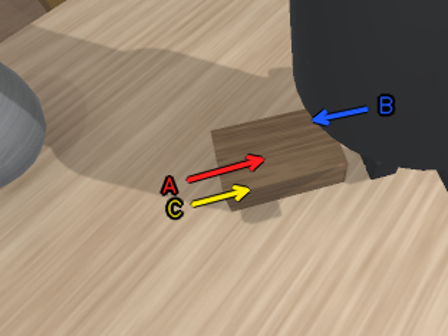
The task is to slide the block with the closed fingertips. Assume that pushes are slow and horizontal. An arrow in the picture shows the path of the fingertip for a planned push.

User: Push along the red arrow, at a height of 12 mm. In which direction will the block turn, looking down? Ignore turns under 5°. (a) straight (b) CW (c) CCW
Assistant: a

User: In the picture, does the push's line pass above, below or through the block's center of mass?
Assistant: Through it

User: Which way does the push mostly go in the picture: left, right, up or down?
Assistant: right

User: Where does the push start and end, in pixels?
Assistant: From (189, 179) to (261, 159)
